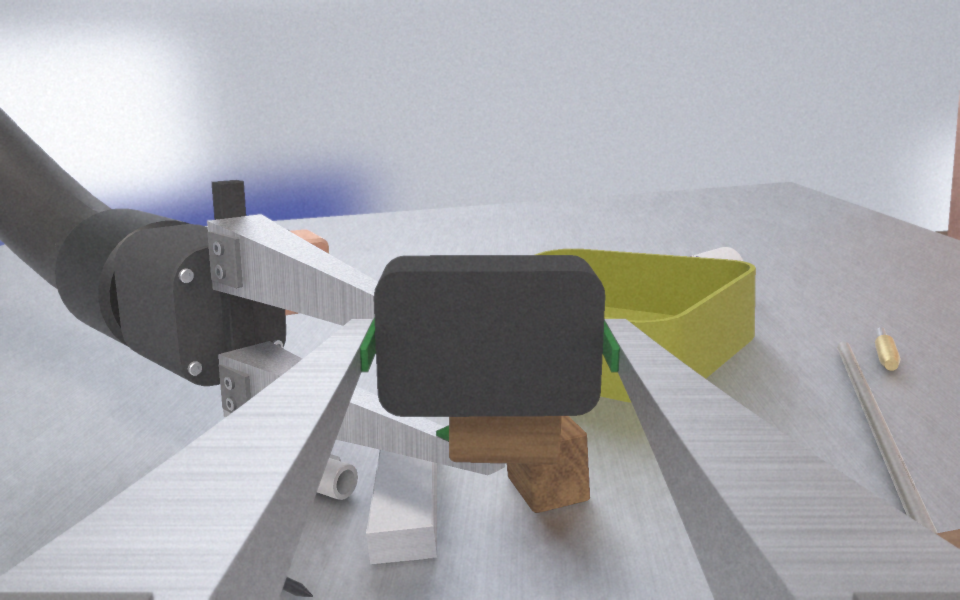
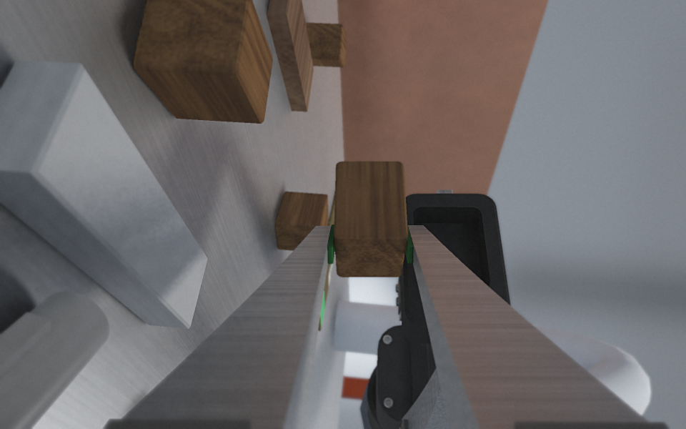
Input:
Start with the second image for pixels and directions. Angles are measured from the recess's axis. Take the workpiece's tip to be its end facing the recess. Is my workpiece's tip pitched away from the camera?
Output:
No.

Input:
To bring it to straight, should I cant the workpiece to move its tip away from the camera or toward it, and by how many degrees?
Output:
Tip away from the camera, 3°

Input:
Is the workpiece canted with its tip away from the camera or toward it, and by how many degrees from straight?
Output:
Tip toward the camera, 3°

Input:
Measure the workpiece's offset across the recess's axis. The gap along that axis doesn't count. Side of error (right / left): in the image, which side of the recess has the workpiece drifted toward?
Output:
Left

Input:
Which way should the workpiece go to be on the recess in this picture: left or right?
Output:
right
